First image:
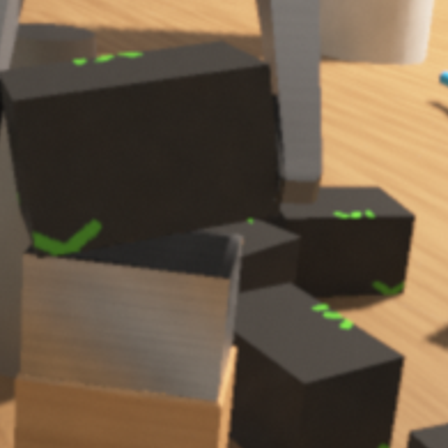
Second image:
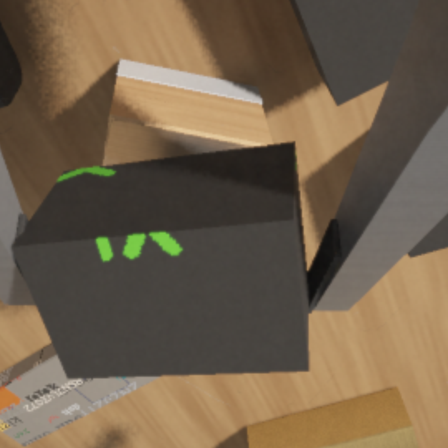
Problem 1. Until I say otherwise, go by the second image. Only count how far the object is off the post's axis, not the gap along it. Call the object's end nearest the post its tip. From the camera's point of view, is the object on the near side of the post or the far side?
The near side.
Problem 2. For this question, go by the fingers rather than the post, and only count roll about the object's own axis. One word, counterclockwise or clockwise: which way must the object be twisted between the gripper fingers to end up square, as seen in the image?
clockwise
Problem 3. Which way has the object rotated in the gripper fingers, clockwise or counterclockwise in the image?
Counterclockwise
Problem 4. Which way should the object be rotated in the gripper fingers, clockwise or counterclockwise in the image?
Clockwise
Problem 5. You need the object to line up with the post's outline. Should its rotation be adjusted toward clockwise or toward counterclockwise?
It should be adjusted toward clockwise.
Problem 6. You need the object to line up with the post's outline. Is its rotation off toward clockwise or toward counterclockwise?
It's off toward counterclockwise.
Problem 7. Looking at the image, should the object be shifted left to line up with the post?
Yes
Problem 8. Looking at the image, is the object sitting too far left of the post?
No
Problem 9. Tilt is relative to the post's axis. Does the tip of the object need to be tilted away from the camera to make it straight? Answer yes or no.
no
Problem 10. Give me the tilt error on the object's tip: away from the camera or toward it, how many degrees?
Away from the camera, 2°
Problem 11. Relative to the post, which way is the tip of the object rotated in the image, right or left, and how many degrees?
Right, 9 degrees
